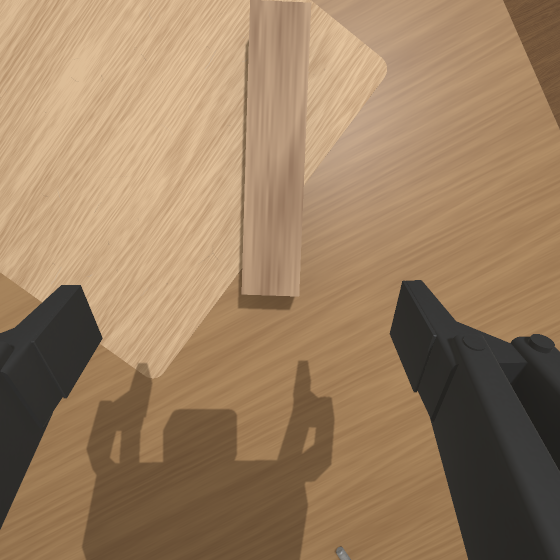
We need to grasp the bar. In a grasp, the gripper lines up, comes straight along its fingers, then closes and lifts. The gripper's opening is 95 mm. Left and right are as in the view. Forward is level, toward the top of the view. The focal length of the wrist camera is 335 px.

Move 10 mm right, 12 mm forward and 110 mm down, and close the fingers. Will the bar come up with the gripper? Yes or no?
Yes

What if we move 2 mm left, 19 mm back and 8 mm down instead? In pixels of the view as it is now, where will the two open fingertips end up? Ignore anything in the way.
(101, 364) and (378, 359)

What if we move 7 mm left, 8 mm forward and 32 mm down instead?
(117, 279) and (350, 276)

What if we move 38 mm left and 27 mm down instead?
(34, 301) and (276, 297)

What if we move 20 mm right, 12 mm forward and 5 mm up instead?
(148, 275) and (466, 271)

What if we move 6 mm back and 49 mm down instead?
(151, 308) and (357, 305)

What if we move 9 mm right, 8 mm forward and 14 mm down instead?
(139, 284) and (406, 281)

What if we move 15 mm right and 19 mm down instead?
(161, 304) and (416, 300)

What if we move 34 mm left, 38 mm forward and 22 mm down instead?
(26, 202) and (285, 199)
